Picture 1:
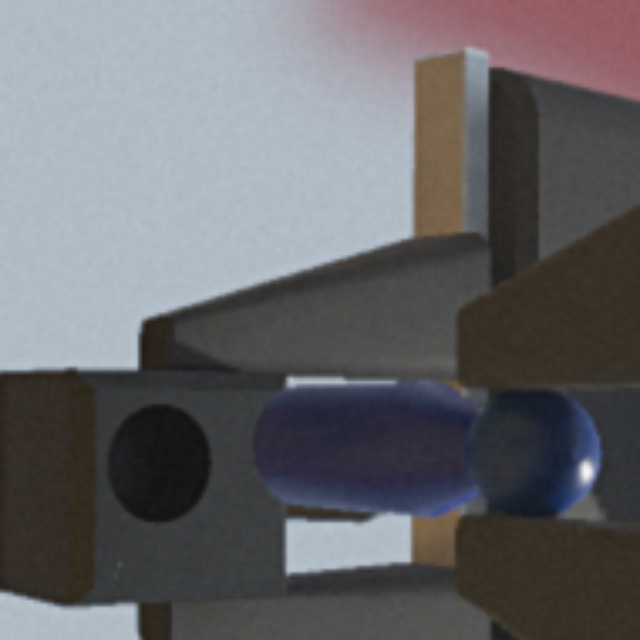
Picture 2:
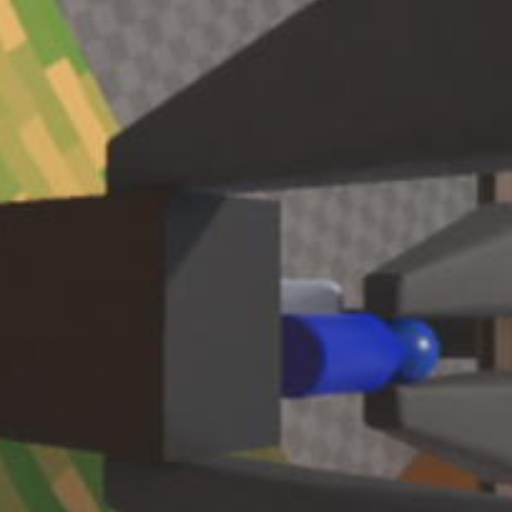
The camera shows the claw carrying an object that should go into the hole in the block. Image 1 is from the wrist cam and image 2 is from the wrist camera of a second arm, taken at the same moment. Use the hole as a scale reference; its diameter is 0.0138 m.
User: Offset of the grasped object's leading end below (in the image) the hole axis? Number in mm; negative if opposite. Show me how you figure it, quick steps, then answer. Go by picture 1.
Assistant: Leading end at (301, 444), hole at (160, 463)
Gap along the axis ≈ 28.8 mm
Pushed straight in, it lands at (161, 439)
Its miss has a component of 23.7 px toward the top of the picture
Scale that way ≈ 8.63 px/mm
Offset = 23.7 / 8.63 = 2.7 mm
Answer: -2.7
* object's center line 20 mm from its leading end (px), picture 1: (427, 449)
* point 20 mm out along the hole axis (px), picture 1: (253, 469)
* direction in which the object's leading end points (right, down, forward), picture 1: [-0.54, 0.01, 0.84]
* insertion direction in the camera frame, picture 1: [-0.54, 0.01, 0.84]
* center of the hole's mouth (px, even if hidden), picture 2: (157, 341)
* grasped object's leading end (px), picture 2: (285, 356)
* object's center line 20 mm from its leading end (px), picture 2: (358, 352)
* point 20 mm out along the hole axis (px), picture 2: (249, 338)
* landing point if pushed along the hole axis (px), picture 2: (157, 363)
